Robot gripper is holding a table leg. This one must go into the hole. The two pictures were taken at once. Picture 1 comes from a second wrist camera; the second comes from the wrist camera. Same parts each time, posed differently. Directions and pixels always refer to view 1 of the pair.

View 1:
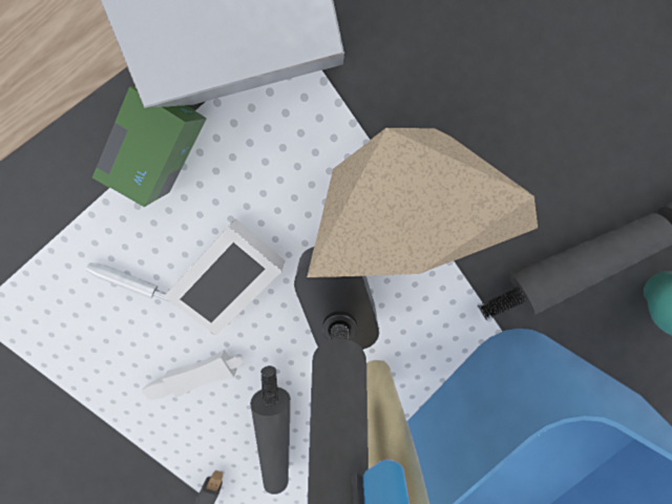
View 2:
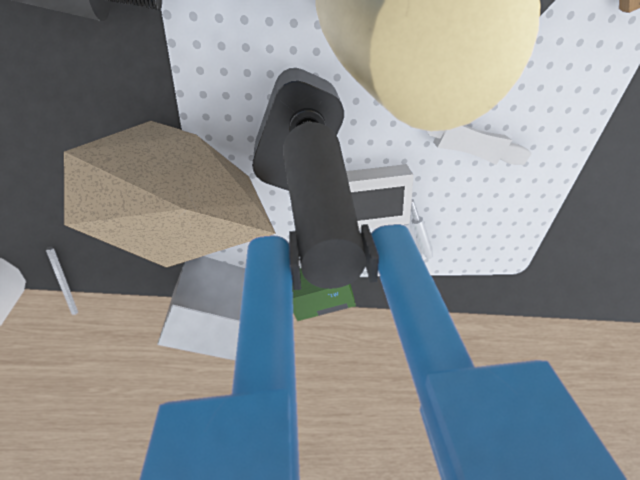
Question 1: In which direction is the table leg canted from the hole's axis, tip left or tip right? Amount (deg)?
0.2° right

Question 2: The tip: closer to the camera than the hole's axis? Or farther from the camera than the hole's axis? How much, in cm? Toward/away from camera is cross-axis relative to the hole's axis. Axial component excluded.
0.0 cm
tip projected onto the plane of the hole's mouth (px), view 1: [339, 330]
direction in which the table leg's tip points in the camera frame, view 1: [0.01, -0.39, 0.92]

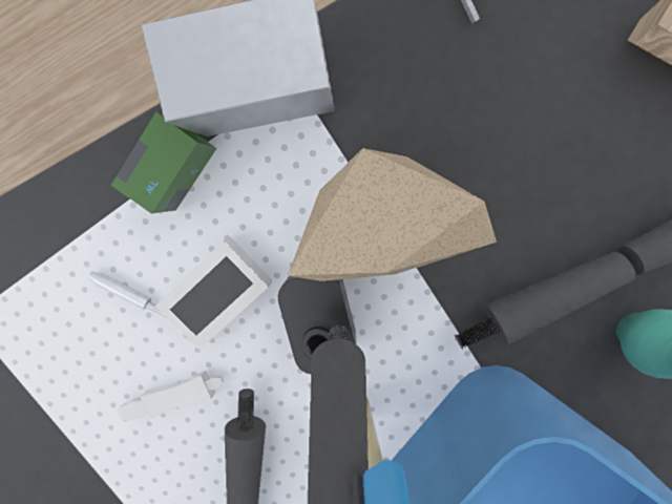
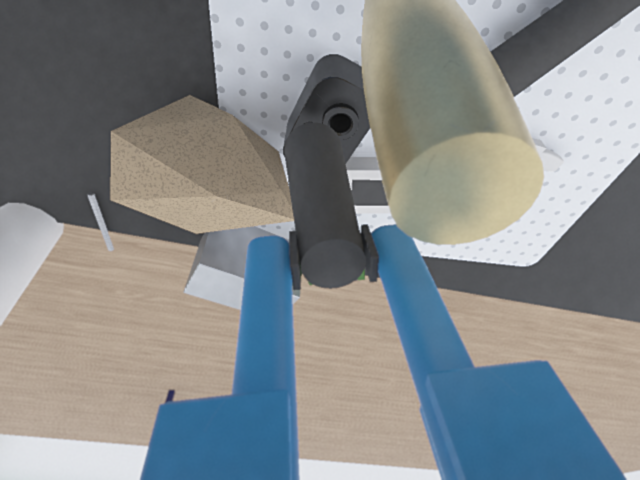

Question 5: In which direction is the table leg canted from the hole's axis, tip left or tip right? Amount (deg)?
3.6° left

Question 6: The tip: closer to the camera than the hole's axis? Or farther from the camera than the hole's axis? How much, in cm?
1.2 cm closer
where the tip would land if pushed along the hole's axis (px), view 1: [339, 328]
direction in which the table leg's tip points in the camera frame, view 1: [0.00, -0.39, 0.92]

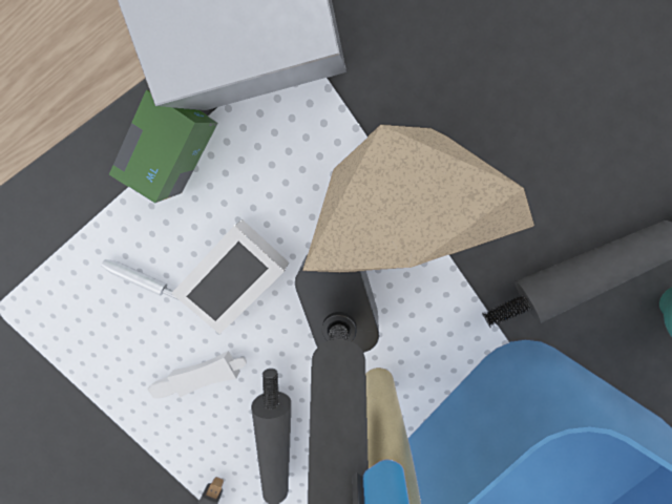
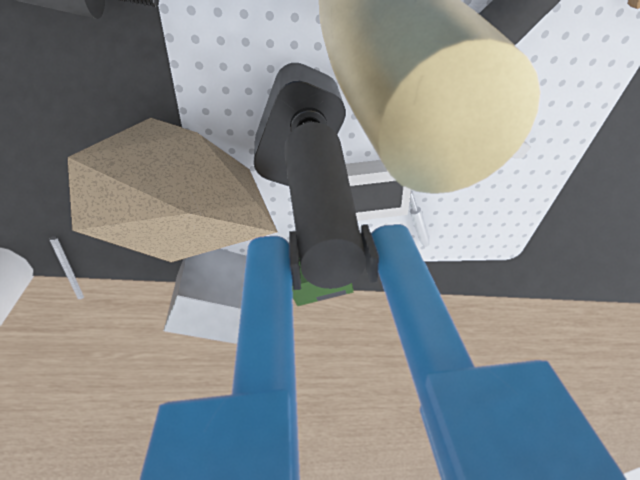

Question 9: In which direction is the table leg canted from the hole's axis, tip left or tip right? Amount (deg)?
4.4° left

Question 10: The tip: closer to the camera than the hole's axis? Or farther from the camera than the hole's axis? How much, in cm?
0.0 cm
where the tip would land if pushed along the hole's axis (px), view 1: [338, 330]
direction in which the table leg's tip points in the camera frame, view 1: [0.00, -0.39, 0.92]

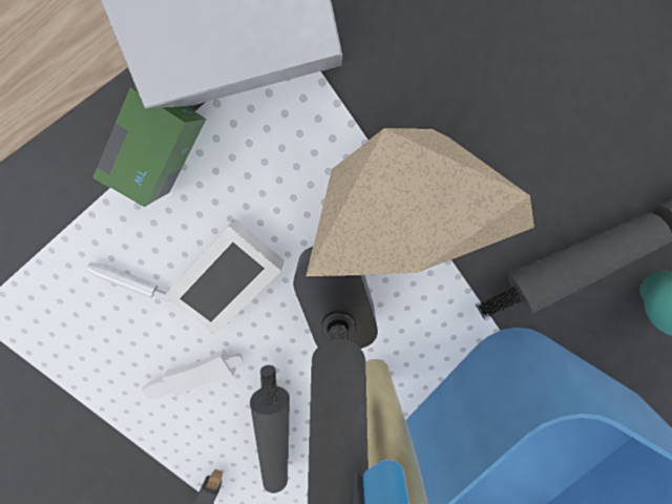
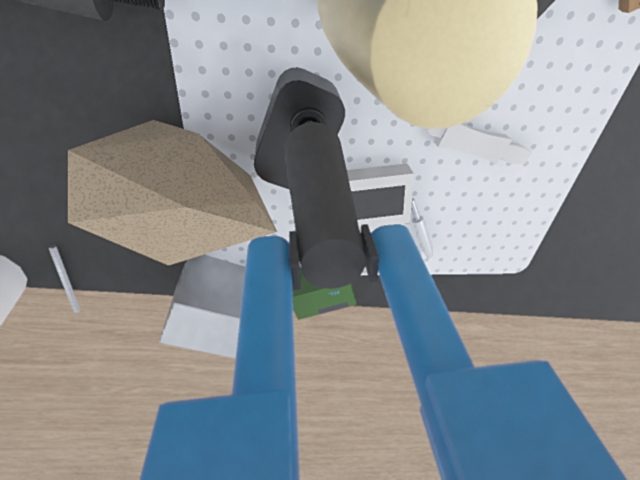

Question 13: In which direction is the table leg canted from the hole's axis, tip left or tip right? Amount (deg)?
0.0°

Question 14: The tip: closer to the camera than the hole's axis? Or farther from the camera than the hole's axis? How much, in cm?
0.0 cm
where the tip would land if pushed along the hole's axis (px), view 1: [338, 329]
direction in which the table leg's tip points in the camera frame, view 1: [0.00, -0.39, 0.92]
